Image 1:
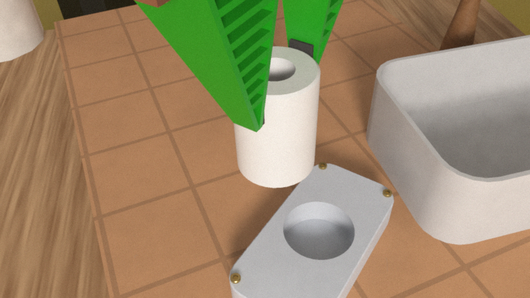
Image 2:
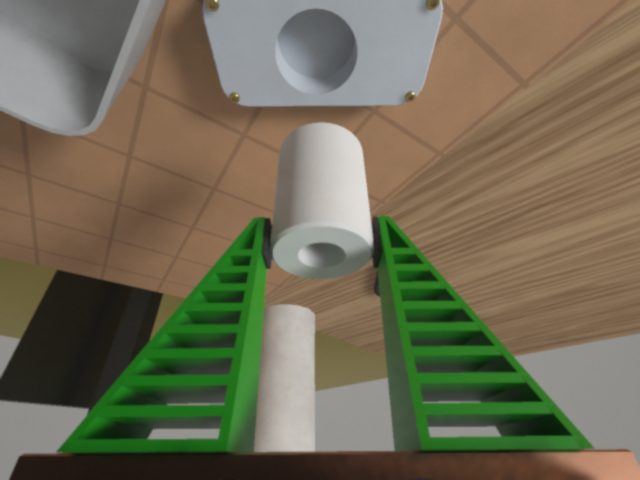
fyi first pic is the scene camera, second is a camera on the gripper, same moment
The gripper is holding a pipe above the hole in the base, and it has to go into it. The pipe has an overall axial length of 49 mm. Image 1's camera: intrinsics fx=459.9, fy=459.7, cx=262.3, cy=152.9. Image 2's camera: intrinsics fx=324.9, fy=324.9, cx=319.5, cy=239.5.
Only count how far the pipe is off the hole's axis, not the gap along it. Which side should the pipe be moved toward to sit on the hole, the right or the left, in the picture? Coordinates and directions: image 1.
right
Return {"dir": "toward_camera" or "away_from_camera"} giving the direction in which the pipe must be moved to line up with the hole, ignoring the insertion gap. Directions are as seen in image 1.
{"dir": "toward_camera"}
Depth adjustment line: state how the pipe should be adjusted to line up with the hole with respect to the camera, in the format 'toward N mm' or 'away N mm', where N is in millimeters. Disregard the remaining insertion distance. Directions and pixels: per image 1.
toward 10.0 mm
